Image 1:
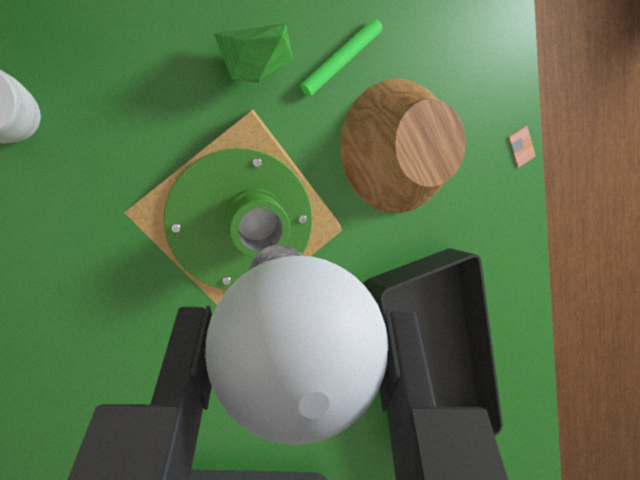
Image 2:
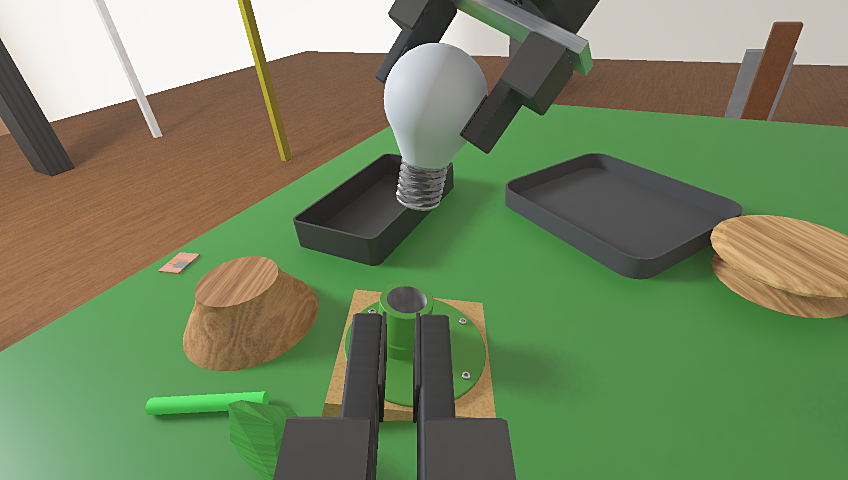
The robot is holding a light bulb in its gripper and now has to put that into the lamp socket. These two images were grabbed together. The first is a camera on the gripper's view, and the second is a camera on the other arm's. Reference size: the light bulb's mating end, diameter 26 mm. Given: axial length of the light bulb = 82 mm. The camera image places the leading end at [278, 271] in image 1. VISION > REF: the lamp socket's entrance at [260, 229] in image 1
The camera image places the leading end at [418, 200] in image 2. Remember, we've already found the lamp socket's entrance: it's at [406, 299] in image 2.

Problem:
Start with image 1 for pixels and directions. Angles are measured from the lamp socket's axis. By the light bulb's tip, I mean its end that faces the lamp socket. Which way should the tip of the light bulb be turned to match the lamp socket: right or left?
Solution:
Left

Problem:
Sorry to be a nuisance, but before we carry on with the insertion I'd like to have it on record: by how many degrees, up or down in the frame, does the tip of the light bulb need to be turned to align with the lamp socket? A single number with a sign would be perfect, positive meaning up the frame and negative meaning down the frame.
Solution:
-2°

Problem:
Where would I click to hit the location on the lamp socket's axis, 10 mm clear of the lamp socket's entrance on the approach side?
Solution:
[262, 234]

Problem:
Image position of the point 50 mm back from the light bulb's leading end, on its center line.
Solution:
[294, 332]

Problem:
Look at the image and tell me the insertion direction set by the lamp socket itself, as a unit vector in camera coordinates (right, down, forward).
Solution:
[-0.24, -0.26, 0.93]

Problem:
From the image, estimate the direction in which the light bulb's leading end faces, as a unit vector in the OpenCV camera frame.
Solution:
[-0.20, -0.29, 0.93]

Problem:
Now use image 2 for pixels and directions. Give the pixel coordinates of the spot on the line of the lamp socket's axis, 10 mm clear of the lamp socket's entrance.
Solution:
[408, 288]

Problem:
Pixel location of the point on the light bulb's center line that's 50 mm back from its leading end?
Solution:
[433, 113]

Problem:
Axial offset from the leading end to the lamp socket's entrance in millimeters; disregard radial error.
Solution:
77 mm

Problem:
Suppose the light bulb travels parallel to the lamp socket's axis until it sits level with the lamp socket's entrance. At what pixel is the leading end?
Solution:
[406, 299]

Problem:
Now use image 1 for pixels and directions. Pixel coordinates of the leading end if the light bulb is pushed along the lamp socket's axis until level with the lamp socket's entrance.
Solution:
[260, 229]
